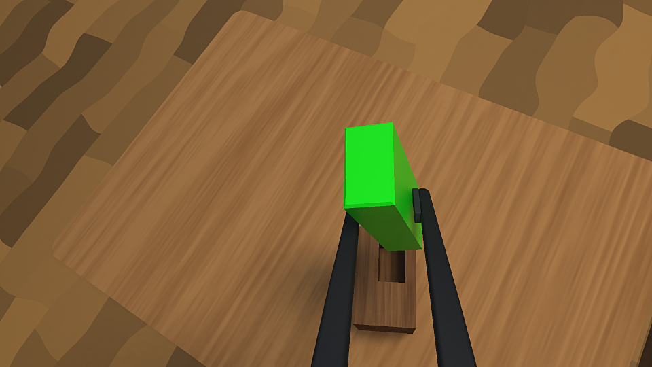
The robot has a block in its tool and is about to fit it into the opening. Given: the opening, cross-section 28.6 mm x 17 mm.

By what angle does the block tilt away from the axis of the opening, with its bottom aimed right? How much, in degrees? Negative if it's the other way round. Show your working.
Bottom at [404, 220]
50 mm back along its center line: [382, 186]
If it were straight, that would be at [407, 177]
The difference has a component of 25.9 px left
At about 2.84 px/mm, that's 25.9 / 2.84 = 9.1 mm
Its rear end leans asin(9.1 / 50) = 10° that way, so its bottom points right
Answer: 10
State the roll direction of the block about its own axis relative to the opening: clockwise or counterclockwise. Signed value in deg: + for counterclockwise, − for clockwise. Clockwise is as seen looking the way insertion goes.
2
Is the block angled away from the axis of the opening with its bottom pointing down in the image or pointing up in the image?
Up
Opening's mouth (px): [391, 259]
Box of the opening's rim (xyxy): [377, 237, 405, 282]
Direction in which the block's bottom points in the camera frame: [0.32, 0.33, 0.89]
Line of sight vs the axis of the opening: 13 degrees
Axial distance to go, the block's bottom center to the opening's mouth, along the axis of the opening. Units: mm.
Unclear when looking along the axis: about 56 to 85 mm. A side view would help.
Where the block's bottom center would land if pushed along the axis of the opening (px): [400, 260]
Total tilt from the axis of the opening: 11 degrees
